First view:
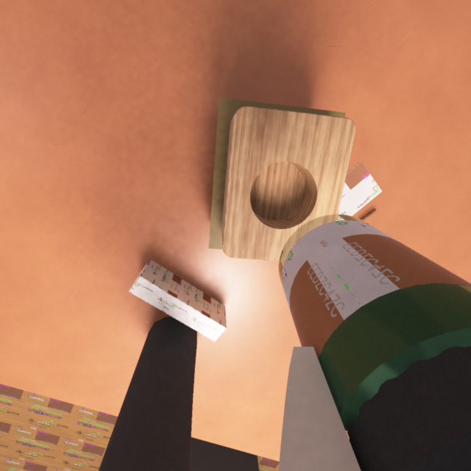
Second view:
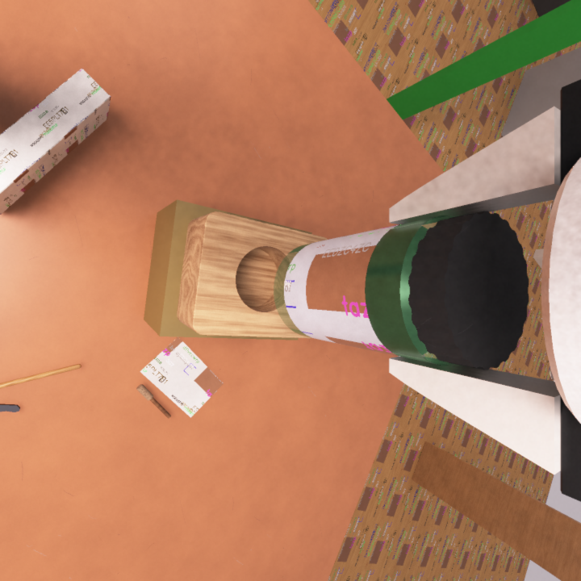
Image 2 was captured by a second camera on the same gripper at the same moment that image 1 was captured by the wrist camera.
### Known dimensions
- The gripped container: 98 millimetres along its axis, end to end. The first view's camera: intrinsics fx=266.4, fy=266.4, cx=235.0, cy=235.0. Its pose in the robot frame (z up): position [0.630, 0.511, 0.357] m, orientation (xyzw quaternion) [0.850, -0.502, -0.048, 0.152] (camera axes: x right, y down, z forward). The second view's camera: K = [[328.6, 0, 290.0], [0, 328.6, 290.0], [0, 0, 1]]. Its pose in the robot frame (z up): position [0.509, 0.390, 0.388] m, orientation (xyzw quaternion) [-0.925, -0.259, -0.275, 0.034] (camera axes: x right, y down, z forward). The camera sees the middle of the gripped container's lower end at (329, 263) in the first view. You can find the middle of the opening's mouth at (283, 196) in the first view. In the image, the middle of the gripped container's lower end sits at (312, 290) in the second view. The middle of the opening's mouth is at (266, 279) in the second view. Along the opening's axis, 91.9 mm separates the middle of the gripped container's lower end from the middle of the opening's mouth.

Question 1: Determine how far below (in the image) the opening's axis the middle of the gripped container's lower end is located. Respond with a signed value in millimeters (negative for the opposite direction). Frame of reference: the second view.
3.7
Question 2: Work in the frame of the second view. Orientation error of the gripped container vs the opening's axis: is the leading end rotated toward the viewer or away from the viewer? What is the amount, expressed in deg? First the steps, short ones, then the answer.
If it were straight, the gripped container would be seen about 36° from end-on
It's seen about 35° from end-on
Its rear end leans 36 - 35 = 1° toward the viewer, so its leading end points away from the viewer
So: 1° away
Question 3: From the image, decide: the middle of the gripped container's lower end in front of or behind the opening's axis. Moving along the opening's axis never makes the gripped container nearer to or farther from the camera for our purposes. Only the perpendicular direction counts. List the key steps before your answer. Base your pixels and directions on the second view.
The second view: leading end at (312, 290), opening at (266, 279)
The first view: leading end at (329, 263), opening at (283, 196)
Let g be the gap along the axis, d the offset away from the second view's camera, and s the offset downward in the second view
s ≈ 3.7 mm
In the second view it looks 26.6 mm out along the axis: 0.47 g + 0.88 d - 0.01 s = 26.6
In the first view it looks 38.8 mm out along the axis: 0.3 g - 0.46 d + 0.84 s = 38.8
Solving: g = 90.9 mm, d = -18.3 mm
So: In front
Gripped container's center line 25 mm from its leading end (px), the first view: (349, 288)
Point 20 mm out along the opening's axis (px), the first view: (290, 201)
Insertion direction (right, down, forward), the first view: [-0.07, -0.31, 0.95]
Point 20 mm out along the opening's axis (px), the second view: (278, 280)
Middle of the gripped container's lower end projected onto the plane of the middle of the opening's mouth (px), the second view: (245, 281)
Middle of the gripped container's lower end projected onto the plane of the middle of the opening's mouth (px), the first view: (285, 218)
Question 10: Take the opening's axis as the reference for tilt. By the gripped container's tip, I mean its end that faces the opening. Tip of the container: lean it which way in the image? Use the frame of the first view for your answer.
Left
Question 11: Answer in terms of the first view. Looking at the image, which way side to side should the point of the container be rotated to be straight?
Left
